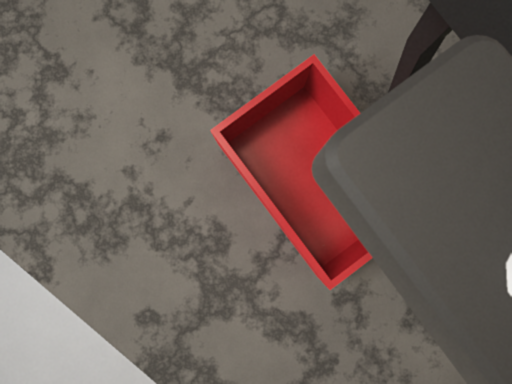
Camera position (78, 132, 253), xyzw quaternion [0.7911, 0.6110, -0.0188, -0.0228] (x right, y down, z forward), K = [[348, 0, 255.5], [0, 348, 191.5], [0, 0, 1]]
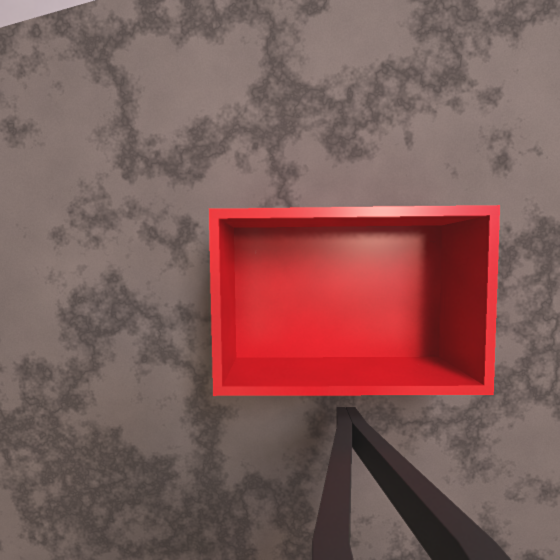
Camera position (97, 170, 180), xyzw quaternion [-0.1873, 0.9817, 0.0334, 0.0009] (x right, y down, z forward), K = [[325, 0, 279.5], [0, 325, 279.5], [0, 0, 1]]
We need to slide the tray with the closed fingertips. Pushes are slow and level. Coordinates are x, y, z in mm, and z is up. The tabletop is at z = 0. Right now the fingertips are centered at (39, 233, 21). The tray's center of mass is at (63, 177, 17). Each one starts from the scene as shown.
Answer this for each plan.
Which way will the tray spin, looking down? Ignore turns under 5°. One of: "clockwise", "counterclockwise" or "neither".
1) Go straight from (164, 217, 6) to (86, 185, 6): neither
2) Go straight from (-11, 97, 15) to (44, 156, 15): neither
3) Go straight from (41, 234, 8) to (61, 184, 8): neither
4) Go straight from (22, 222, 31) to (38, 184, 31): counterclockwise
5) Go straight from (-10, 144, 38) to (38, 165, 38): neither
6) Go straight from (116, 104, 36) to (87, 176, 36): counterclockwise
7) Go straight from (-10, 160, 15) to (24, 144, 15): counterclockwise
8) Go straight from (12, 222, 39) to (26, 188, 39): counterclockwise
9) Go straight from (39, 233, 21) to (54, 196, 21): neither
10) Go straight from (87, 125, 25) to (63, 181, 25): neither
